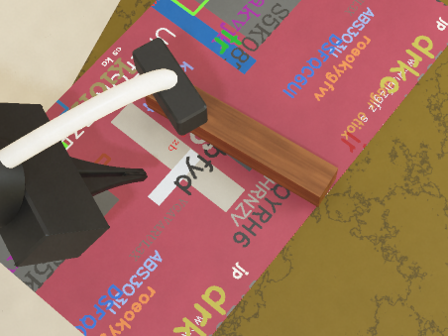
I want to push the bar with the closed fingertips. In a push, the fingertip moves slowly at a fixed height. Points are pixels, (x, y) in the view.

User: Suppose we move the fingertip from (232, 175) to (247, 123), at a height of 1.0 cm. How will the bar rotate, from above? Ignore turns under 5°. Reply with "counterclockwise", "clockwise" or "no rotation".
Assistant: counterclockwise
